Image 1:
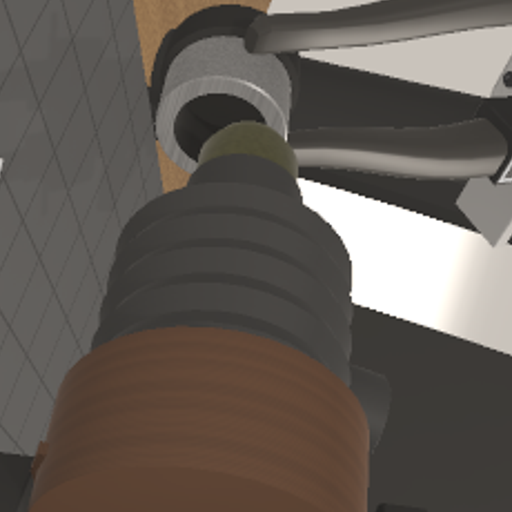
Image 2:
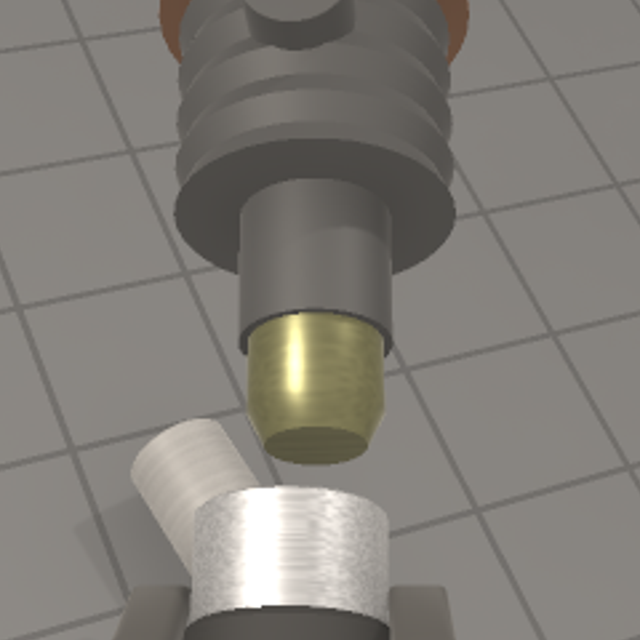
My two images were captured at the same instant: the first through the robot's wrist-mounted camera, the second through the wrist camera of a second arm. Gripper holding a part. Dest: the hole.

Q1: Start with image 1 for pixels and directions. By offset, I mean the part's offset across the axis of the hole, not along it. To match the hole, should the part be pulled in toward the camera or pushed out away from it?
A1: Pushed out
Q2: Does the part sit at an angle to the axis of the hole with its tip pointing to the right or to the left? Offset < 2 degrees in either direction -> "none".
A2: none
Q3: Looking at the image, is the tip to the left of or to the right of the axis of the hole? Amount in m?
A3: right, 0.0058 m
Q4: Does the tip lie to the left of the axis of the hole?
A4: no
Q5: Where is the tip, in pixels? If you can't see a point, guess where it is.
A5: (250, 150)
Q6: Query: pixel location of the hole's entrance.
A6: (220, 132)
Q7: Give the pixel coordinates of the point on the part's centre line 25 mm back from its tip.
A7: (237, 243)
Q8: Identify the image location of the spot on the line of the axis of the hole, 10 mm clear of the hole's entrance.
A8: (215, 163)
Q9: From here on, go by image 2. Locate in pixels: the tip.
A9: (316, 446)
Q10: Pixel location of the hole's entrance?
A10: (291, 517)
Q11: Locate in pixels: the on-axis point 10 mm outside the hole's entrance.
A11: (291, 445)
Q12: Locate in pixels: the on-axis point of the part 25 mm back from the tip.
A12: (315, 269)
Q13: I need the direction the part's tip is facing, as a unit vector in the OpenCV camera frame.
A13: [0.01, 0.95, -0.30]
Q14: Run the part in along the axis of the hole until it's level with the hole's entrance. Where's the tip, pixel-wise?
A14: (315, 503)
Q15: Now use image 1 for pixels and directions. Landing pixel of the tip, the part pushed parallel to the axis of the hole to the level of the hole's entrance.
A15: (253, 126)
